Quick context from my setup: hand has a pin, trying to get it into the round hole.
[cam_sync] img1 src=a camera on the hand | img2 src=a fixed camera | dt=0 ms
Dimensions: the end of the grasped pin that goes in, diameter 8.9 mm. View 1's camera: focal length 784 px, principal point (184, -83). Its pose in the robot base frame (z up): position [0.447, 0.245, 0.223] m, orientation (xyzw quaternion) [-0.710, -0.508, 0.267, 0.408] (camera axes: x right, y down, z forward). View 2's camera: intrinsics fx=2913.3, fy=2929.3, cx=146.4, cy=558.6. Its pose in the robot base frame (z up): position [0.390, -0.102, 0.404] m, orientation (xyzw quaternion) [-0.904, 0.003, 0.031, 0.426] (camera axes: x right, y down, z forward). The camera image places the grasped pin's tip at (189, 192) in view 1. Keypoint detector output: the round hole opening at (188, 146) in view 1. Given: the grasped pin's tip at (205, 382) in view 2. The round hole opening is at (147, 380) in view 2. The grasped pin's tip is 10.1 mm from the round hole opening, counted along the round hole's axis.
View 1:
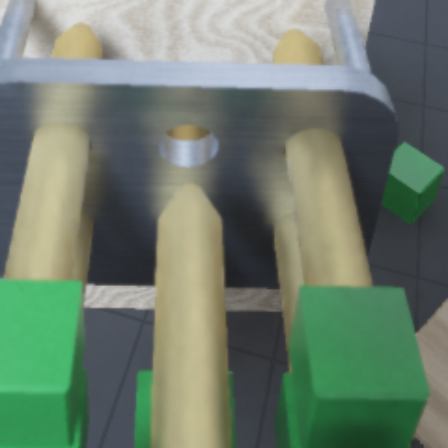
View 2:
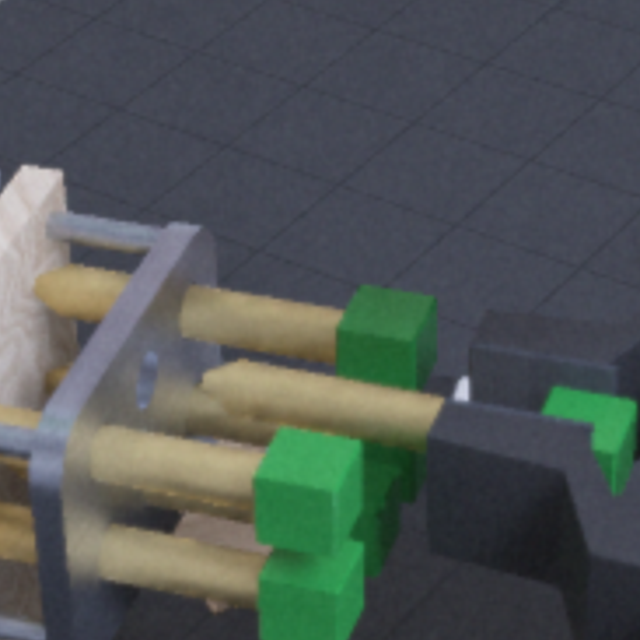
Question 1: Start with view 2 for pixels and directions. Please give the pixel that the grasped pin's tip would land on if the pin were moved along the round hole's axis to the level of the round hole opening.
(146, 371)
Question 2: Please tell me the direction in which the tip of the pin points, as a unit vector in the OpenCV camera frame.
[-0.93, -0.19, 0.31]
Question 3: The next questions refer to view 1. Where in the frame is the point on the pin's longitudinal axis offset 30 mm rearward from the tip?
(190, 410)
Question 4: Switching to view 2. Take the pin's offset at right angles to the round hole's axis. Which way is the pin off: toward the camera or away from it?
Toward the camera, 0.9 mm.
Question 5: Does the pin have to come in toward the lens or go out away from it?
out
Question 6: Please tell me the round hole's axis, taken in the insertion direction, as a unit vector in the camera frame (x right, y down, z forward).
[-0.93, -0.19, 0.31]
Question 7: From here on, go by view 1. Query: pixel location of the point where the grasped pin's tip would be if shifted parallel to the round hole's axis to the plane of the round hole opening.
(189, 139)
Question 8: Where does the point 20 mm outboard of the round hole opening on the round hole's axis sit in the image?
(188, 259)
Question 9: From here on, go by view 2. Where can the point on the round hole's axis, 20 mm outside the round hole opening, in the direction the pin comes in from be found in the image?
(264, 401)
